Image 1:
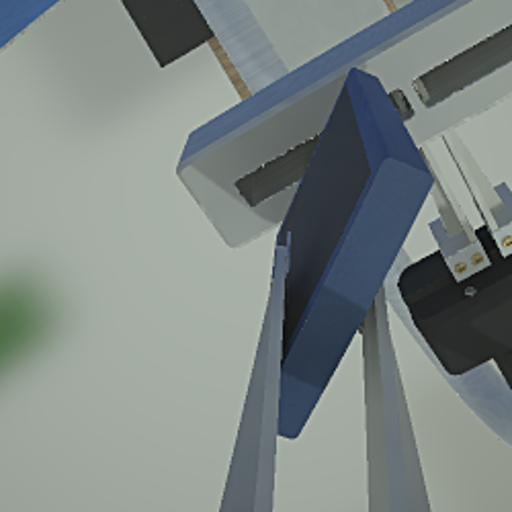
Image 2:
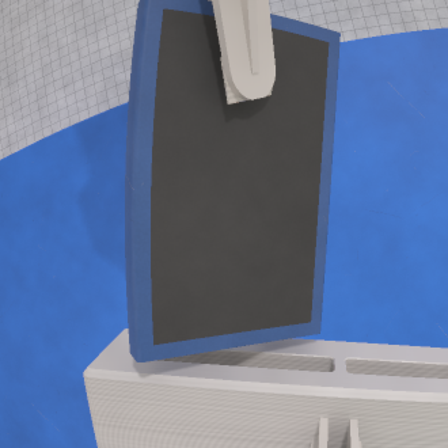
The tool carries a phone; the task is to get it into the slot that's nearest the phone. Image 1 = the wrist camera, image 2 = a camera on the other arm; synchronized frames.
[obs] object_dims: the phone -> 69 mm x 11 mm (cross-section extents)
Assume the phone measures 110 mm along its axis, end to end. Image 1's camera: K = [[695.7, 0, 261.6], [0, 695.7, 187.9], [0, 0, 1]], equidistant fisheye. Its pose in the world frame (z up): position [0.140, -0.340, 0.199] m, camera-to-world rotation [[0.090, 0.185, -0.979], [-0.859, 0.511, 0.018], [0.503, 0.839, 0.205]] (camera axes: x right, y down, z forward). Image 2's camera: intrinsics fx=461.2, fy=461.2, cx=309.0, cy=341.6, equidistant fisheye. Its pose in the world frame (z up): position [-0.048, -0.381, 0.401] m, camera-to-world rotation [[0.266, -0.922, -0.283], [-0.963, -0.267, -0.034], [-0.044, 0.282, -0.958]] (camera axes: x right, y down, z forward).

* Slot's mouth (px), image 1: (323, 149)
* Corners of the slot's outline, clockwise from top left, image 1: (233, 183), (400, 87), (415, 115), (250, 208)
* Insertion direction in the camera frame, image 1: [0.02, -0.39, 0.92]
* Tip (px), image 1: (326, 161)
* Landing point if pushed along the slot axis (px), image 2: (231, 360)
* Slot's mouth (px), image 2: (234, 357)
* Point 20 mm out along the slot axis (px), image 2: (233, 303)
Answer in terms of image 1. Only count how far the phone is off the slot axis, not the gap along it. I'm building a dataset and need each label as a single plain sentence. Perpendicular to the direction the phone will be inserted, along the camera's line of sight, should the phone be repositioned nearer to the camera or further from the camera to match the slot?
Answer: It should be repositioned nearer to the camera.
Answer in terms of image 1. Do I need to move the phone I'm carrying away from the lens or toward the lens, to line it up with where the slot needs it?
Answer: I need to move it toward the lens.
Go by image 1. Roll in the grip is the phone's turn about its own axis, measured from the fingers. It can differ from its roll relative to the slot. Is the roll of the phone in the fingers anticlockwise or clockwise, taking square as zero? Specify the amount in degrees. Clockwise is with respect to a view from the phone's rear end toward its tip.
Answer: Clockwise, 19.7°
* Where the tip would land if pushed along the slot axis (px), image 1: (325, 154)
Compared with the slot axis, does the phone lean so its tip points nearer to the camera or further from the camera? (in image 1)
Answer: Further
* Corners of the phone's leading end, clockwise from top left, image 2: (128, 351), (305, 325), (322, 333), (137, 363)
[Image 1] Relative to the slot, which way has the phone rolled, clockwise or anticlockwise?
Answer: Anticlockwise
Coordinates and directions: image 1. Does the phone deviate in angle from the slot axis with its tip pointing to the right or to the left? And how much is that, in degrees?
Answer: Right, 1.6°
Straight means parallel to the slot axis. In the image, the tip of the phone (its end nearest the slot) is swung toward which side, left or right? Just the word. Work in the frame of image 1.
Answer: right
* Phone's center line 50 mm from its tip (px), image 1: (330, 211)
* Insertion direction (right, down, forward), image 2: [-0.06, 0.91, 0.40]
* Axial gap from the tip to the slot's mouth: 7 mm
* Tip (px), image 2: (231, 342)
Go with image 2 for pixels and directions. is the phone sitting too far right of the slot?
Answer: no
